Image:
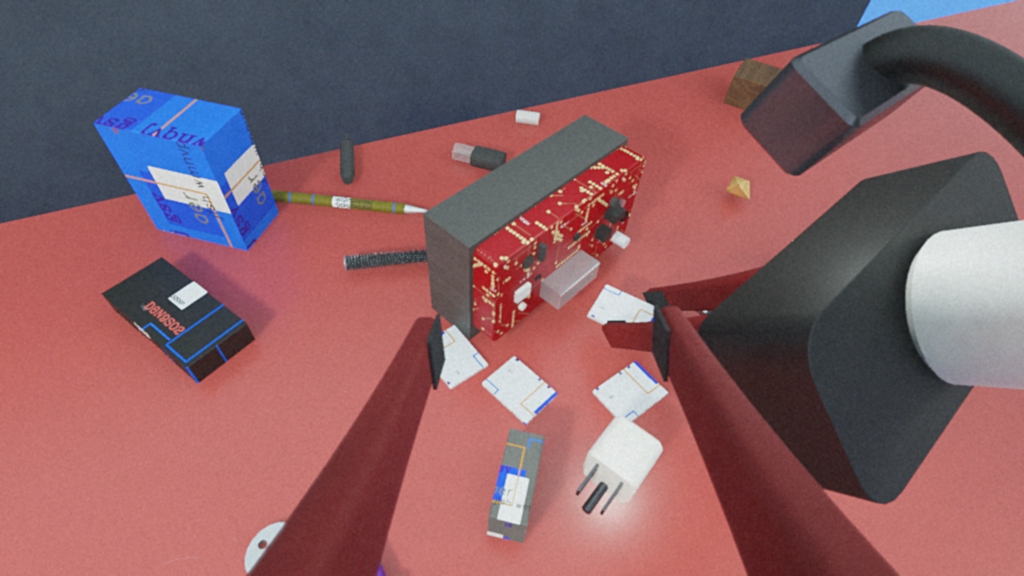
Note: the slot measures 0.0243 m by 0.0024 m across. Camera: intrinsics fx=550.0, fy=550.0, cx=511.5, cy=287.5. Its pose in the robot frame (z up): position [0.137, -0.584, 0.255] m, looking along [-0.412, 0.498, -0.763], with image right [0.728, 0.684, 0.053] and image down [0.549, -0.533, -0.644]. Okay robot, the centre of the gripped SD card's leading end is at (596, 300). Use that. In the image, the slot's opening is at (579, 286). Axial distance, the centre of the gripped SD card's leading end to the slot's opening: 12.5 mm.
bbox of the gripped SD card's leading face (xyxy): [587, 284, 606, 316]
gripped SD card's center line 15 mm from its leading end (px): (622, 312)
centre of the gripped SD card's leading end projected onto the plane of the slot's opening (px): (579, 287)
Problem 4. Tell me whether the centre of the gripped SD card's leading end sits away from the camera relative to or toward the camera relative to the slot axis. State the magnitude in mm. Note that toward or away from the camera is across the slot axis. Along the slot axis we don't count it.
1.1 mm away
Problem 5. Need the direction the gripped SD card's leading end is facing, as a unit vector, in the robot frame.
[-0.97, -0.22, 0.00]
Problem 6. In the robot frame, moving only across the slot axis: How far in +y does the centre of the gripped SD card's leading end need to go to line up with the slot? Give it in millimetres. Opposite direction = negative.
0.1
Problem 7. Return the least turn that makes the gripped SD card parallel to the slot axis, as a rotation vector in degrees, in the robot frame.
[0, 0, -13]
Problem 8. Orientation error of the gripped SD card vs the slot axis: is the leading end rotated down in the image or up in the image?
down
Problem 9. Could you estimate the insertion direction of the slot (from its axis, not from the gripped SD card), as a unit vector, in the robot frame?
[-1.00, 0.00, 0.00]
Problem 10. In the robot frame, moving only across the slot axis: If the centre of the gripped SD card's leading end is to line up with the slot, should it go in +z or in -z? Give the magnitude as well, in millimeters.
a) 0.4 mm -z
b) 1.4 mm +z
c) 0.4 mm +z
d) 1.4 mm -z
b
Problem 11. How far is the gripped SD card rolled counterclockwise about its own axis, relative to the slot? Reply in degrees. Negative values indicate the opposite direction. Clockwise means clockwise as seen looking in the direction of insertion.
2
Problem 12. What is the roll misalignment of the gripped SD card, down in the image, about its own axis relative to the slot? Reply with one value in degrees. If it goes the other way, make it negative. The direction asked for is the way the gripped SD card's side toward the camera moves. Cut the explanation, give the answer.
2
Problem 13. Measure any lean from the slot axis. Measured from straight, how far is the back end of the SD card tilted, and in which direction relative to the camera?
8°, away from the camera
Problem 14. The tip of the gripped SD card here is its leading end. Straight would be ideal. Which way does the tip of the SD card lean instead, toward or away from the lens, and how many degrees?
Toward the lens, 8°
